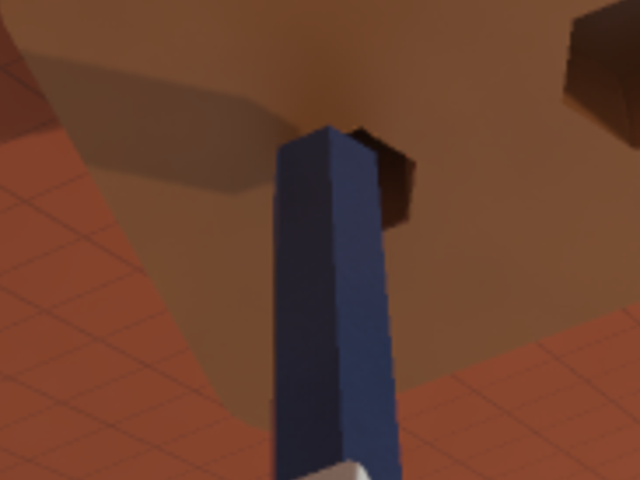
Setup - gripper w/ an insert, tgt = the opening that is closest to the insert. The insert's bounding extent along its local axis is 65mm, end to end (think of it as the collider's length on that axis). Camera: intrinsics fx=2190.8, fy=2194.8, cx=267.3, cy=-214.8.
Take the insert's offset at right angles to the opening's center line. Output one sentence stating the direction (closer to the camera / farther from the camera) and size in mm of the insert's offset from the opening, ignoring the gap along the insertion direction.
The insert is 2.0 mm closer to the camera.
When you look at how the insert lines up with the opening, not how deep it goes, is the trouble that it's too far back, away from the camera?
No
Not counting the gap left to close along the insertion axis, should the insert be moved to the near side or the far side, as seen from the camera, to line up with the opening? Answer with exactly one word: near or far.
far
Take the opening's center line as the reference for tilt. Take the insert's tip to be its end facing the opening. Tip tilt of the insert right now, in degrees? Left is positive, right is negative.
+2.2°
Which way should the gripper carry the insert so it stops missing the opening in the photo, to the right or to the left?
It should carry it to the right.
